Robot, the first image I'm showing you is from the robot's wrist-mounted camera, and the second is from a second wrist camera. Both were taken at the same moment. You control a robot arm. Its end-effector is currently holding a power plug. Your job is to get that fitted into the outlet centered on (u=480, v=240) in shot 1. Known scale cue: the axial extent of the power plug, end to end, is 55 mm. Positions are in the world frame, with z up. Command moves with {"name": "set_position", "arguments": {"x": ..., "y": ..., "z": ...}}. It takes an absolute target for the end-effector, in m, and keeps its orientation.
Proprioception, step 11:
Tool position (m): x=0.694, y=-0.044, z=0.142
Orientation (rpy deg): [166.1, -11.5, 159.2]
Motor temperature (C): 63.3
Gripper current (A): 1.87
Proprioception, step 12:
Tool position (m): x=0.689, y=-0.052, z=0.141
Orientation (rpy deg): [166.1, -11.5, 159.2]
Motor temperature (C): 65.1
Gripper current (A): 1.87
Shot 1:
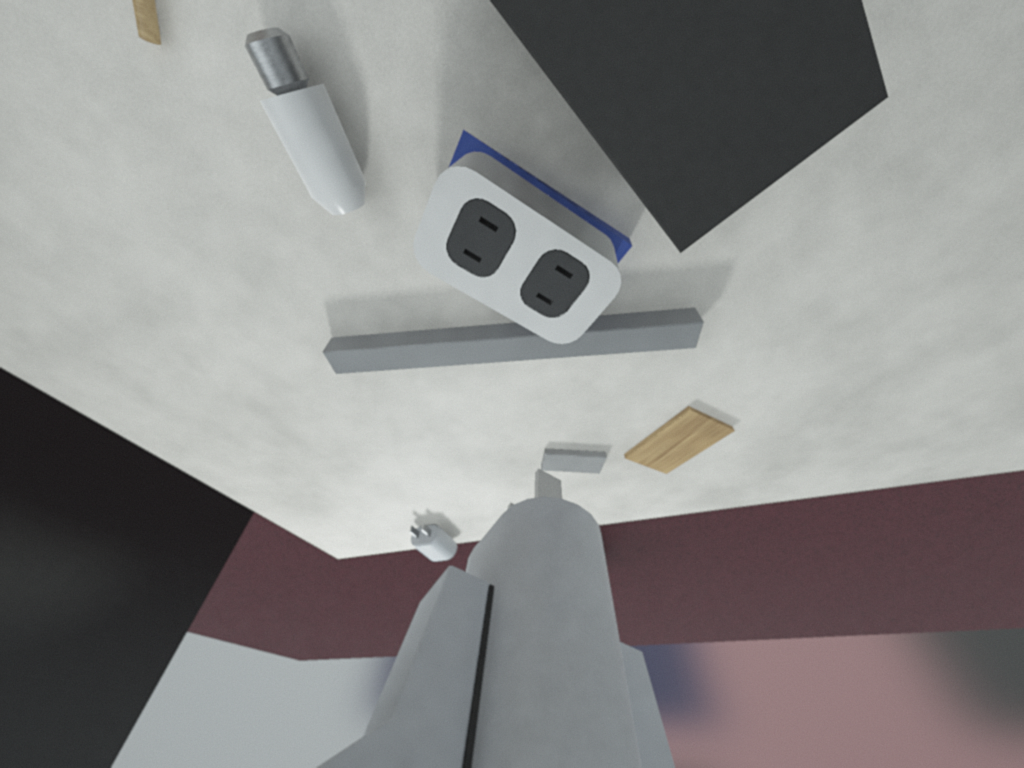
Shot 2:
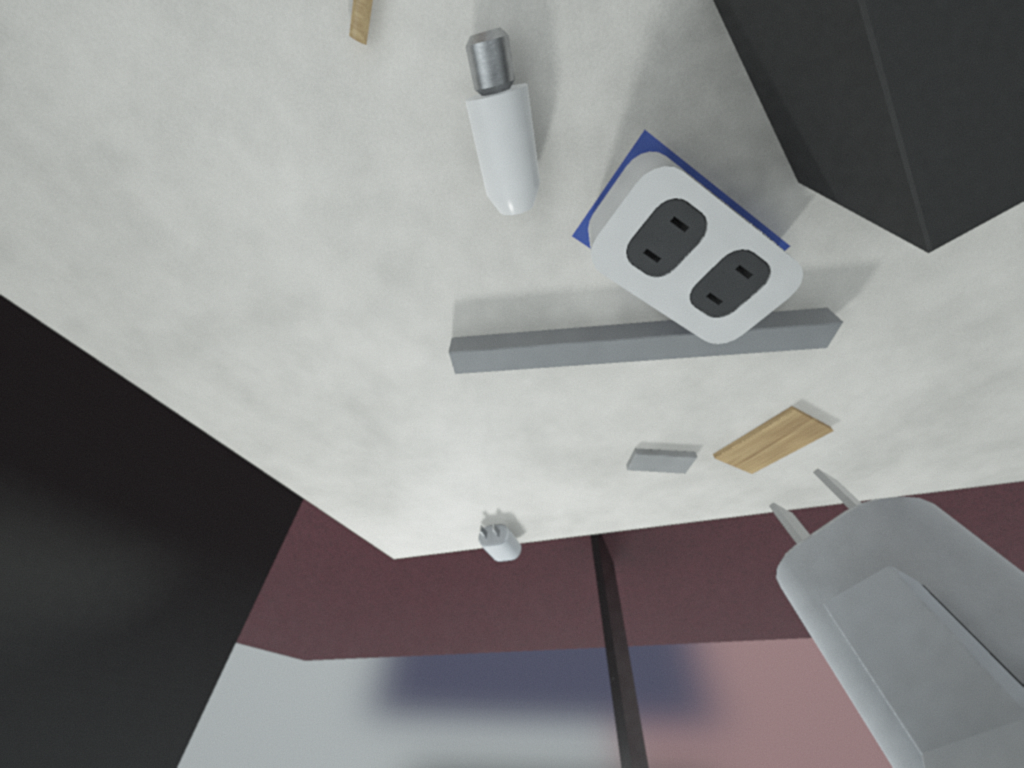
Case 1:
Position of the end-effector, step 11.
x=0.694, y=-0.044, z=0.142
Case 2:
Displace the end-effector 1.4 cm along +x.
{"name": "set_position", "arguments": {"x": 0.703, "y": -0.052, "z": 0.141}}
